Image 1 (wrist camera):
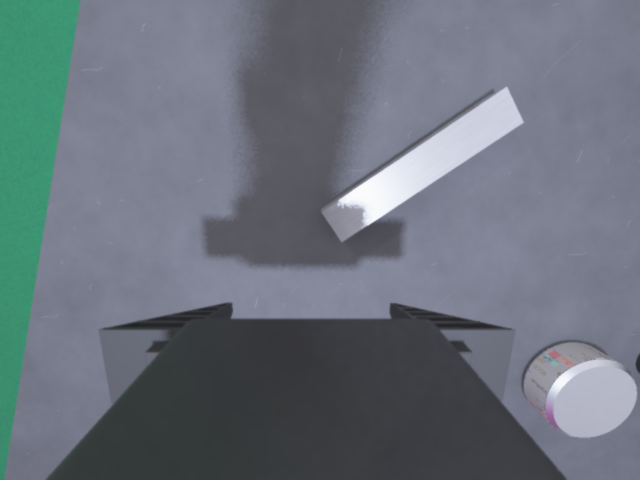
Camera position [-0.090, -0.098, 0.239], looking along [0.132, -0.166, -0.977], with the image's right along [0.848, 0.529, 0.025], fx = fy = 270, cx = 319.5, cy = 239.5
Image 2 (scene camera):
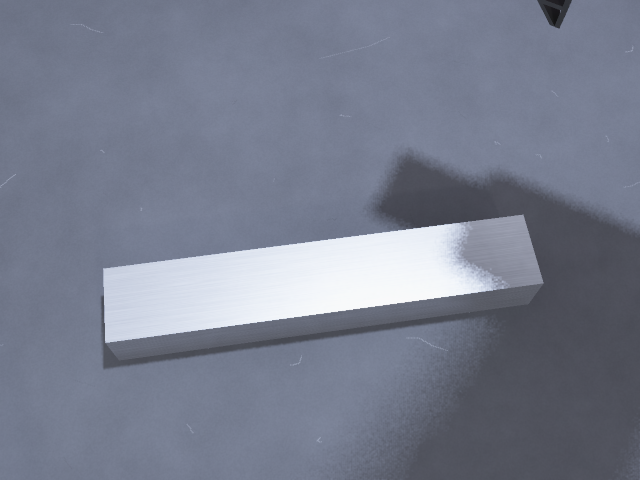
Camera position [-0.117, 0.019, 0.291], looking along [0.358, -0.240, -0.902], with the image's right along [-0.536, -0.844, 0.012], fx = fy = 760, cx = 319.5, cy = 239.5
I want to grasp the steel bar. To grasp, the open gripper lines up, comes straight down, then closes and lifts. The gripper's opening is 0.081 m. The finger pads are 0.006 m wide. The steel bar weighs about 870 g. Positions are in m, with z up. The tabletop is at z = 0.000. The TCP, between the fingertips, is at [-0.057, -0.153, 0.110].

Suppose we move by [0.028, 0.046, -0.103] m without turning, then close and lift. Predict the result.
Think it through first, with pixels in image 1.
Open fingertips: [320, 227] and [413, 228]
Their height above the table: 0.008 m
Way in: clear.
The fingers overlap it by 0.015 m from their tips.
They meet a corner or a slope.
That's too steep for friction to hold.
Answer: It slips out as the fingers close.

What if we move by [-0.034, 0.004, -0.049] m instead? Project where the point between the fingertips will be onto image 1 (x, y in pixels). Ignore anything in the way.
[272, 245]

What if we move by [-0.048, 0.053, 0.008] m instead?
[282, 165]
